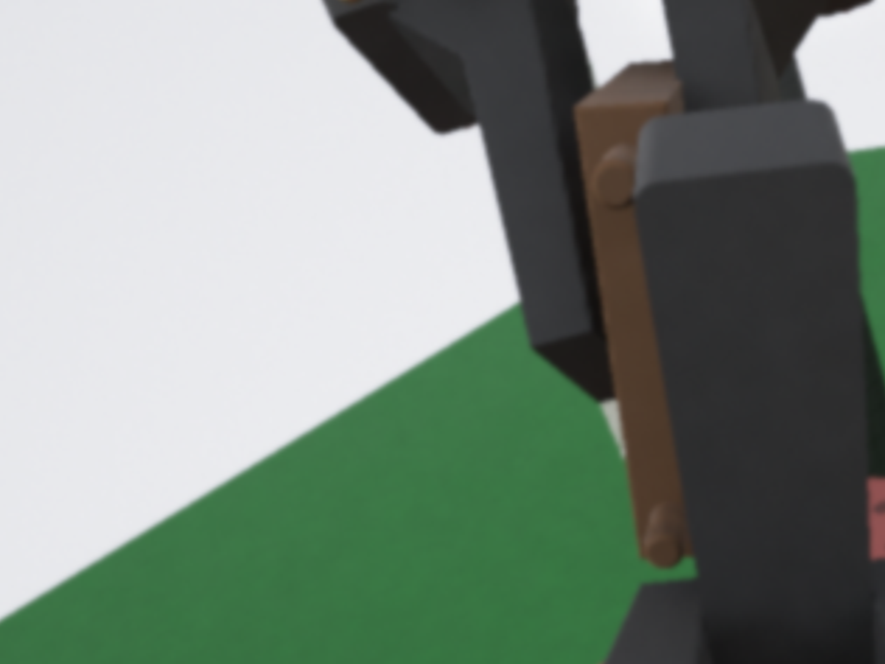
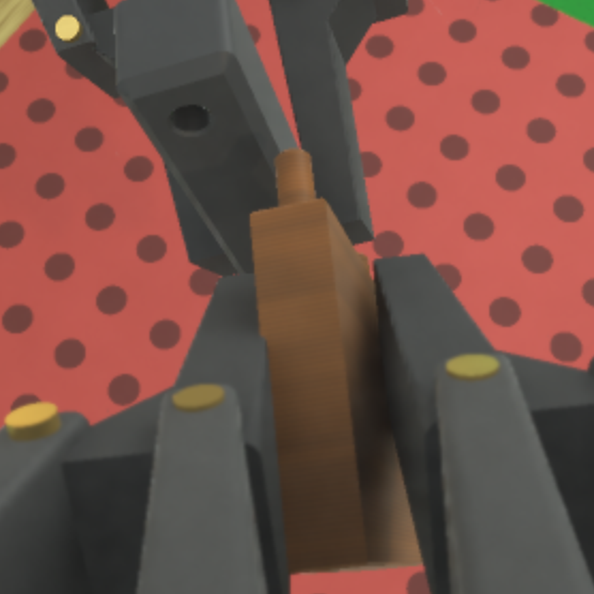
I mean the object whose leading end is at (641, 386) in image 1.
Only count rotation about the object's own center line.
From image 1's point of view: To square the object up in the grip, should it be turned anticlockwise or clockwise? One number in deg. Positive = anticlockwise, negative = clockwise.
11.4
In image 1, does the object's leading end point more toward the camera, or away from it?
Toward
